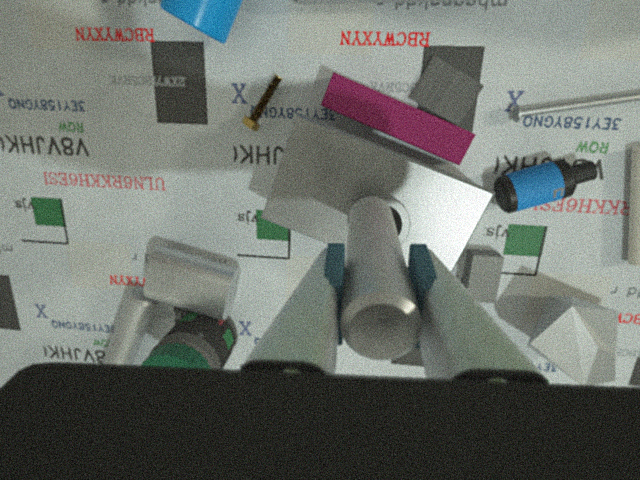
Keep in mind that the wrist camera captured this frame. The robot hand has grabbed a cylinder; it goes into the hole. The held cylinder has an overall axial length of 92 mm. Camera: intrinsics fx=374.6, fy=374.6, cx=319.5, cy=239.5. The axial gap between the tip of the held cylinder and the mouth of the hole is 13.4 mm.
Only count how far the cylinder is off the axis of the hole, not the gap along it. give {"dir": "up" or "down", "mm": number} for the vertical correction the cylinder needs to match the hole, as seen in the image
{"dir": "down", "mm": 7.7}
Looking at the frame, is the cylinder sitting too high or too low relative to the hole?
Too high
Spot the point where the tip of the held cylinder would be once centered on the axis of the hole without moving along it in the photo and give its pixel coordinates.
(382, 232)
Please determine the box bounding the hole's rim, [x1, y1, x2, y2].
[359, 204, 402, 245]
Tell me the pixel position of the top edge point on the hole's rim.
(381, 204)
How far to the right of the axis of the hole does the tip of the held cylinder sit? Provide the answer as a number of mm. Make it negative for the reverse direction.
-5.7
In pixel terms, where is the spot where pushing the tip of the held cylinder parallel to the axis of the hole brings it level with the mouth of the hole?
(369, 209)
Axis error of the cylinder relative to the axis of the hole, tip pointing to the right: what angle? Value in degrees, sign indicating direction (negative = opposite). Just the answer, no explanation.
-0.2
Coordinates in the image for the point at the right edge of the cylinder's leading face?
(387, 216)
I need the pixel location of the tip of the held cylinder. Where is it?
(370, 215)
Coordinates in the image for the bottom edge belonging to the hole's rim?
(379, 245)
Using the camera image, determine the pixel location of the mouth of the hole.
(380, 225)
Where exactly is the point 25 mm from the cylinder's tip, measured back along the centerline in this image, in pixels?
(372, 234)
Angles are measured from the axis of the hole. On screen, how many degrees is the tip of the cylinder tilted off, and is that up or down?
4.4°, up
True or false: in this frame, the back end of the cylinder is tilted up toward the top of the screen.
False
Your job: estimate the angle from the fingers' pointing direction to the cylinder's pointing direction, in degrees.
7.0
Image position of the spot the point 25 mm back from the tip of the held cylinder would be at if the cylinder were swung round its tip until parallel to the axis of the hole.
(372, 230)
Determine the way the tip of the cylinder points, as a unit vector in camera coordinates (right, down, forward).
[0.10, -0.36, 0.93]
